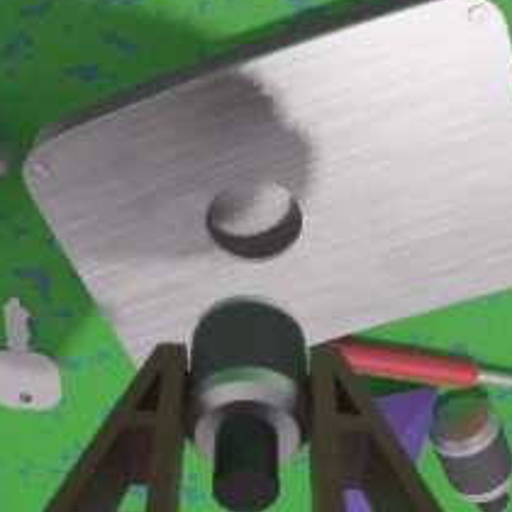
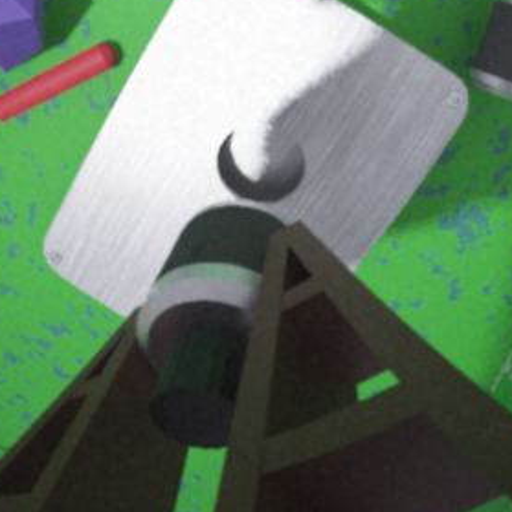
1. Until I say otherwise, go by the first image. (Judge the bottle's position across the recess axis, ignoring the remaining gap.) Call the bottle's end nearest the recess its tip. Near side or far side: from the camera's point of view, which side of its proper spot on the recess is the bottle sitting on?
Near side

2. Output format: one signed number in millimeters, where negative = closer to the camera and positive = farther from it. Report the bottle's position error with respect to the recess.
-1
